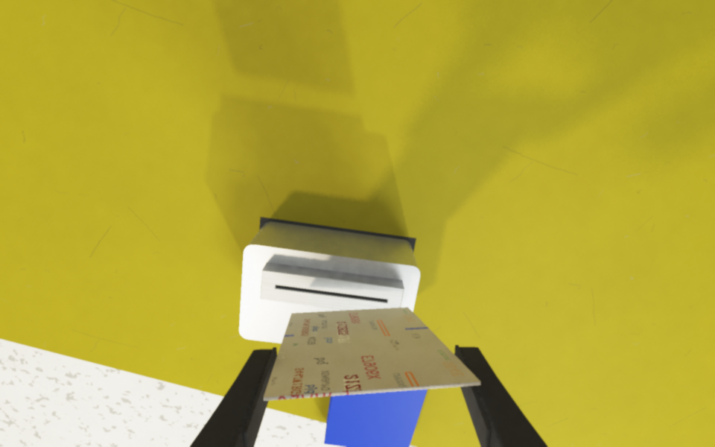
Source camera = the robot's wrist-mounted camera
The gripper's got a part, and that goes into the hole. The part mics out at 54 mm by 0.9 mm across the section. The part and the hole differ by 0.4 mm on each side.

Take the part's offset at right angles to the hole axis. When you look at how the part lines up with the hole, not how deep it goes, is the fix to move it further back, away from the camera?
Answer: No
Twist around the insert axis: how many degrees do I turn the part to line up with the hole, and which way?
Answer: 9°, clockwise
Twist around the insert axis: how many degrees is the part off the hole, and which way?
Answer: 9°, counterclockwise
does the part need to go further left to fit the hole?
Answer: yes
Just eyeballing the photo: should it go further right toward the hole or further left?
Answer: It should go further left.
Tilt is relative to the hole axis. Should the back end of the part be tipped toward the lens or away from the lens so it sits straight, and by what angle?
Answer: Away from the lens, 17°
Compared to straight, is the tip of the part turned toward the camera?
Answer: No
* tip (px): (350, 310)
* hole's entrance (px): (331, 294)
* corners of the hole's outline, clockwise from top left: (276, 285), (386, 299), (385, 302), (276, 288)
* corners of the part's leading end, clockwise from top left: (294, 312), (405, 307), (405, 308), (294, 314)
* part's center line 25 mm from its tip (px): (355, 325)
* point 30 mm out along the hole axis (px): (326, 327)
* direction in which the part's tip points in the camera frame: [-0.10, -0.02, 0.99]
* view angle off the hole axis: 28°
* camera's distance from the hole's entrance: 19.6 cm
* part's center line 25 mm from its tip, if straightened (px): (348, 342)
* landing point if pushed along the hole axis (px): (351, 299)
